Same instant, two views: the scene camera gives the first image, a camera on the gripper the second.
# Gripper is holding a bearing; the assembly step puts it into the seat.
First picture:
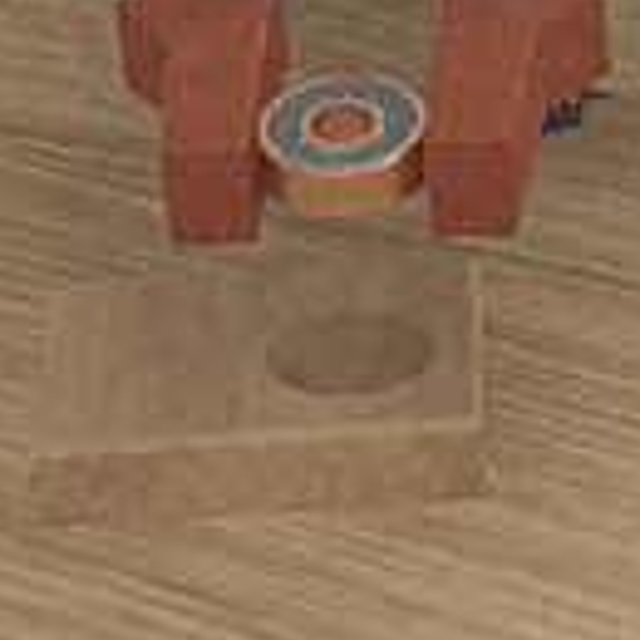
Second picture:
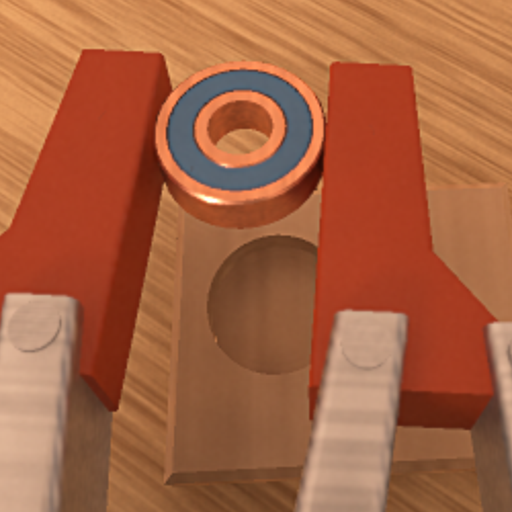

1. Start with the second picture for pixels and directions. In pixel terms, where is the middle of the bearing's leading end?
(244, 154)

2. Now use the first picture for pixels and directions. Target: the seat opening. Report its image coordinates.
(350, 353)

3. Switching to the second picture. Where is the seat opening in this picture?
(276, 302)

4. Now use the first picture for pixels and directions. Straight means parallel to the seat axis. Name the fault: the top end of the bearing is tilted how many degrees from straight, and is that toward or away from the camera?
8 degrees toward the camera

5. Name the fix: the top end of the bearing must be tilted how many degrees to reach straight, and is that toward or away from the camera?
8 degrees away from the camera

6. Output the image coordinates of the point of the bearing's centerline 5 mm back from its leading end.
(343, 130)

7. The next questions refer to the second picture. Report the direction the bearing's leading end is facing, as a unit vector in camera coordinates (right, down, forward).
[-0.03, 0.58, 0.81]

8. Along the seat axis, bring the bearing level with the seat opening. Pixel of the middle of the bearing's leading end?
(264, 232)

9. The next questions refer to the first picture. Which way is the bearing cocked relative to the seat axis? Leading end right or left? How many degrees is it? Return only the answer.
2 degrees right

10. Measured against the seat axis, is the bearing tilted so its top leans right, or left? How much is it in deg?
2 degrees left

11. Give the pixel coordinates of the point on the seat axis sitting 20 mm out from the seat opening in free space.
(338, 202)

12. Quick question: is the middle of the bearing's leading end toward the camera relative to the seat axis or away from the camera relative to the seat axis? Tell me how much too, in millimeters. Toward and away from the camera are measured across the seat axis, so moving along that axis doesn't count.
10.7 mm toward

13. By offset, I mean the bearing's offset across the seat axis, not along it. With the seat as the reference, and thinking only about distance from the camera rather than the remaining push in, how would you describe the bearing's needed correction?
Further from the camera

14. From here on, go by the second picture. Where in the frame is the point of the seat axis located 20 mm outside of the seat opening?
(266, 264)

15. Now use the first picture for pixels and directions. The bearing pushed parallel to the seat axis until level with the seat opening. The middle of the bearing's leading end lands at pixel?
(366, 397)

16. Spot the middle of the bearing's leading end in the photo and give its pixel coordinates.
(347, 166)

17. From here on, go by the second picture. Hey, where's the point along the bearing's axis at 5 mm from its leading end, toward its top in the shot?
(240, 131)

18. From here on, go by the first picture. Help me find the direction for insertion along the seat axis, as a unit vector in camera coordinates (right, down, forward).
[0.04, 0.89, 0.45]

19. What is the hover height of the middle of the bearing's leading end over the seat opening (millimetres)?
29.8

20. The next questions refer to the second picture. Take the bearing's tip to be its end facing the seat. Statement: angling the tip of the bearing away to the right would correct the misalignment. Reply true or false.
true
